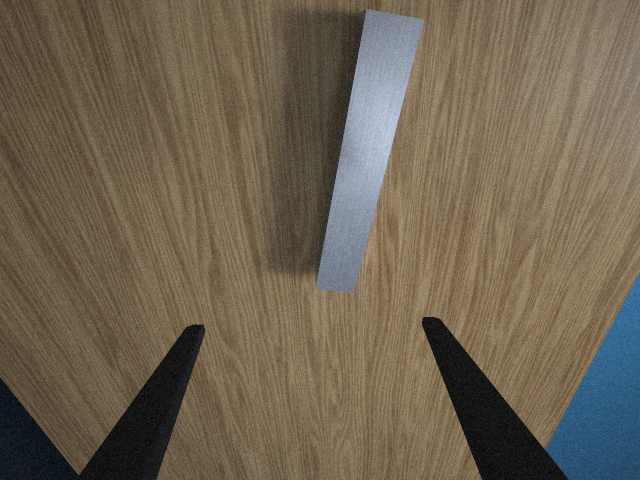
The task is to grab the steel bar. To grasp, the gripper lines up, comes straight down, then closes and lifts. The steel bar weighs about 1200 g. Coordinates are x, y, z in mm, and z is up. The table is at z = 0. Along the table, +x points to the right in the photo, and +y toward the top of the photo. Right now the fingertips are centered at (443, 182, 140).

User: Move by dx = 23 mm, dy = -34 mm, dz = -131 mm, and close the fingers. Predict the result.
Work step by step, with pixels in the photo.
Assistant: Open fingertips: (287, 233) and (394, 230)
Their height above the table: 9 mm
Way in: clear.
The fingers overlap it by 18 mm from their tips.
Width at the pads: 30 mm
Once gripped, the pads press on it about 10° from head-on.
Weight: about 1200 g
Center of mass: (356, 173), 48 mm horizontally from the middle of where it's gripped
That's more twist than the pads can resist.
Answer: It swings in the fingers, since they grip too far from its center of mass.

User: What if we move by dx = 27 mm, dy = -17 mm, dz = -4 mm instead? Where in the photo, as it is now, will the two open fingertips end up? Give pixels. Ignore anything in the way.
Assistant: (280, 348) and (477, 341)

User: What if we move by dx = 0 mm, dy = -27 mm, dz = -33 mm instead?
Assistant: (231, 318) and (394, 313)

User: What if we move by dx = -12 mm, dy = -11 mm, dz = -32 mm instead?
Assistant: (199, 296) and (373, 290)

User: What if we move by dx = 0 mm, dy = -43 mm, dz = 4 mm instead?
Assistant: (220, 406) and (410, 399)

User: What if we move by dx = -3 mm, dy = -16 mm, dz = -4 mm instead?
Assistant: (206, 350) and (405, 343)

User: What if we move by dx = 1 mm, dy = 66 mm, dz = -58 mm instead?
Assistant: (216, 112) and (408, 109)

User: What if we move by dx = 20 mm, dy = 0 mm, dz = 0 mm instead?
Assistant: (259, 326) and (475, 319)

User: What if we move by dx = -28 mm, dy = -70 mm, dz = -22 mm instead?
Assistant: (184, 396) and (338, 390)
